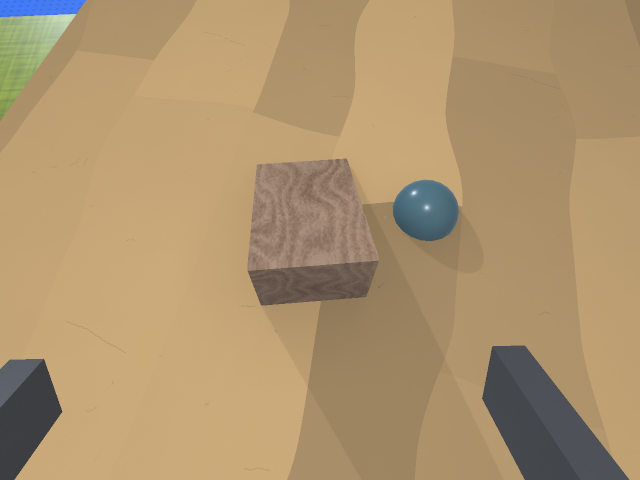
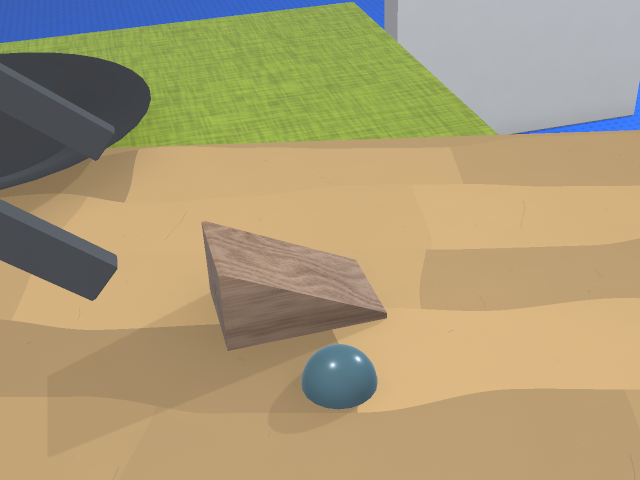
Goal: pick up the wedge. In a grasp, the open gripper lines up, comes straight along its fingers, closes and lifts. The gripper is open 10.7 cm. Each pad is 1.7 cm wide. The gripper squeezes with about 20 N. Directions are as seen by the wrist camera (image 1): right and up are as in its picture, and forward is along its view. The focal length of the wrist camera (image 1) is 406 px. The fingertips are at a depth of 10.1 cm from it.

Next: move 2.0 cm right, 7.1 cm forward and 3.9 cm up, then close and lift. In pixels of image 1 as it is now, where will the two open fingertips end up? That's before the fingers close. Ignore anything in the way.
[211, 232] and [463, 226]

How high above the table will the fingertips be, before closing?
1.6 cm

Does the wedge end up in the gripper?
Yes
